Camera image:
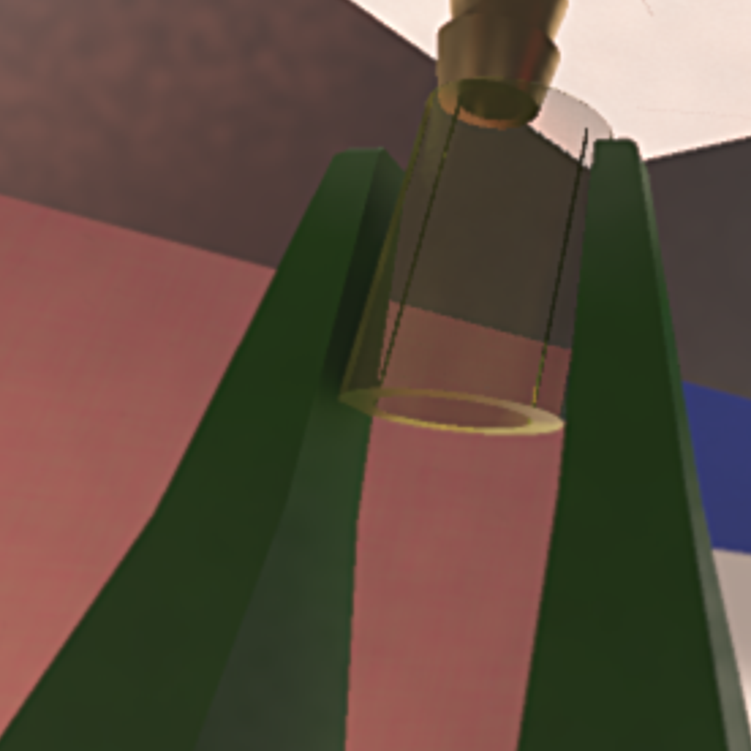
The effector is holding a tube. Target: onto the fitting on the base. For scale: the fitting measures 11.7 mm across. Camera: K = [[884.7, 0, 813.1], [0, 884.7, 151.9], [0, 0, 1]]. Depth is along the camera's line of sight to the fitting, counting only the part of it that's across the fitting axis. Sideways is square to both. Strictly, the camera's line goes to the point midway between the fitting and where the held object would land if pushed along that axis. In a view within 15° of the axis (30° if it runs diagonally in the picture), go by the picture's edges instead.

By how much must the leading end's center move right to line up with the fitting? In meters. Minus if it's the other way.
-0.003

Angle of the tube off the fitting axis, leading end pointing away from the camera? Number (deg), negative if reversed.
-1

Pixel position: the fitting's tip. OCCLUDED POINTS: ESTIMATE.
[489, 104]

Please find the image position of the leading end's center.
[523, 123]

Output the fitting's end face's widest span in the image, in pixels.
102

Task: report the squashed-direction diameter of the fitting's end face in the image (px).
47

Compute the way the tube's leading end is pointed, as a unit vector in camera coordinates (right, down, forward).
[0.05, -0.88, 0.47]

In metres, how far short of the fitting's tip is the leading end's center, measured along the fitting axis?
0.002 m

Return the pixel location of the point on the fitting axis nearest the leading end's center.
[485, 124]

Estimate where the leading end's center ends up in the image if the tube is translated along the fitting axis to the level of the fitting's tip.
[526, 104]

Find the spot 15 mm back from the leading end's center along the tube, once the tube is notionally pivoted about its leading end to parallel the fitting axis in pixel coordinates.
[498, 274]
